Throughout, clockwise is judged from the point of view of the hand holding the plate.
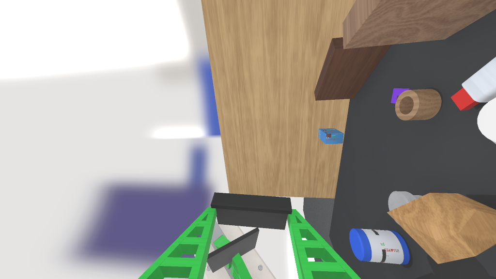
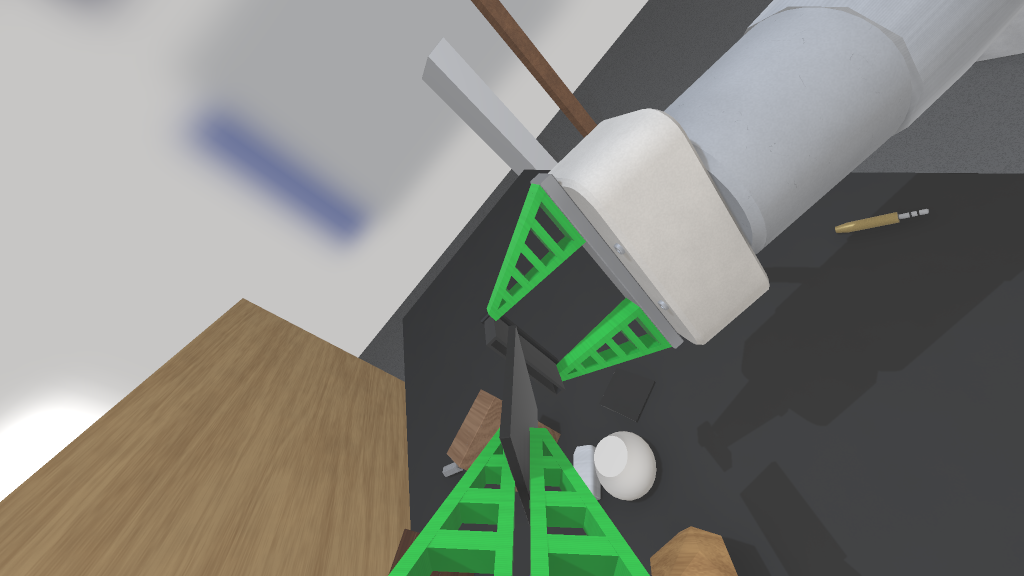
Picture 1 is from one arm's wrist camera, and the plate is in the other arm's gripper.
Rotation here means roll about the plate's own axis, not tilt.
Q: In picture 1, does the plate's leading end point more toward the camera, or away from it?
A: Toward
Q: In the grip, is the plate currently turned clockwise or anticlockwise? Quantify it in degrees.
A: Anticlockwise, 12°
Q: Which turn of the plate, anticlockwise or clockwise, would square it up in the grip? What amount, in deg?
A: Clockwise, 12°
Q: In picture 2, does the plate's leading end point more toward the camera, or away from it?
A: Away
